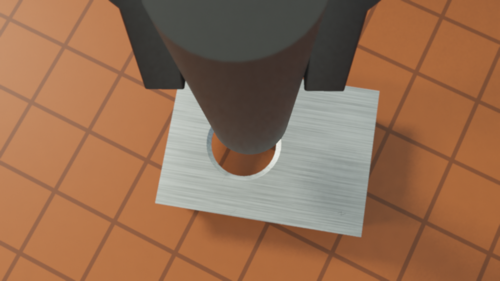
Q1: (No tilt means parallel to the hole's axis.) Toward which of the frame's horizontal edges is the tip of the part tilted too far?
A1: Toward the top edge
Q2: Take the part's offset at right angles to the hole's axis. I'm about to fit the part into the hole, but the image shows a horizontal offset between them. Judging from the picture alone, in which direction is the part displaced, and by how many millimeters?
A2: Right, 3 mm.
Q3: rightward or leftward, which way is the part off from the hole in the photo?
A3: rightward
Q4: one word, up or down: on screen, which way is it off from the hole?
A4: up
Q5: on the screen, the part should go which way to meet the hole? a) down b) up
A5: a
